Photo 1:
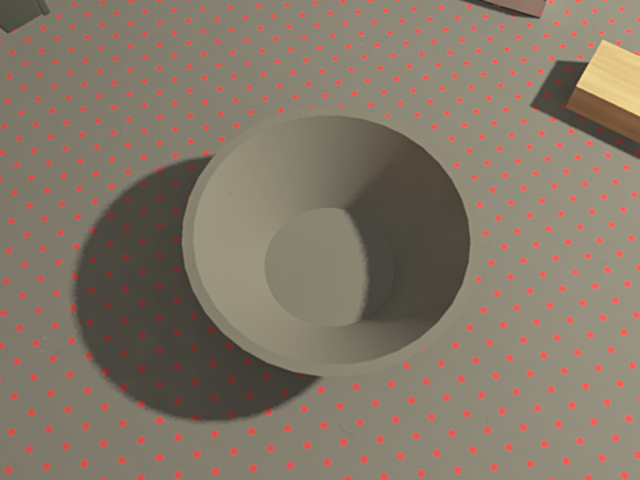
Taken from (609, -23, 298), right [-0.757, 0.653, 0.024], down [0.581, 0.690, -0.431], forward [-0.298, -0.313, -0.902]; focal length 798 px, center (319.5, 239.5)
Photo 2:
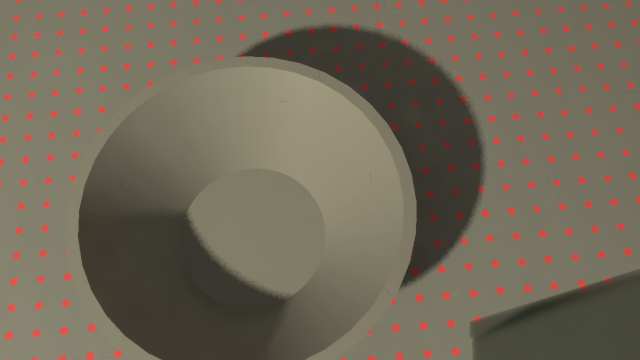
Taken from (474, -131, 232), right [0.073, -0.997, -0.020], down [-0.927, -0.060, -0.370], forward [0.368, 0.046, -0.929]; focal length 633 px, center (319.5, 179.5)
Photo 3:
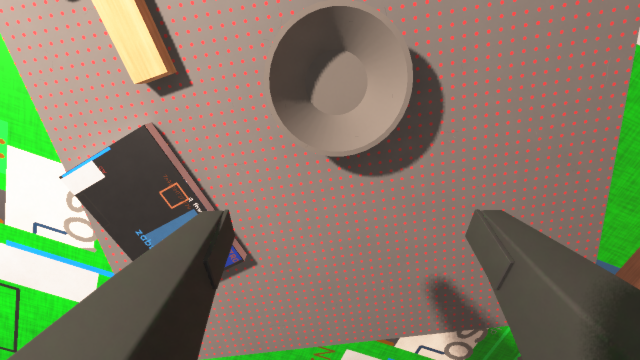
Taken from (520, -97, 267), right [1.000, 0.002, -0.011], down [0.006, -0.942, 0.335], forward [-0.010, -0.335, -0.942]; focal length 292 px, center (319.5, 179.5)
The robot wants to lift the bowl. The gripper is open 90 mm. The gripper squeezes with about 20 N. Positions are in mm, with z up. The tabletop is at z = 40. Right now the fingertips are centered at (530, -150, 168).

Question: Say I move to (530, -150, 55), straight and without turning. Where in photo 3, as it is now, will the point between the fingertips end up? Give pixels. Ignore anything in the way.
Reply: (337, 150)

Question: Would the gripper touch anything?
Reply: No

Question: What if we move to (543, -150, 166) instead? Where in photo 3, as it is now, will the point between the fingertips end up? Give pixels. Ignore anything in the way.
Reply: (382, 220)

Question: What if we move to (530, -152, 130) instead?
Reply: (343, 191)
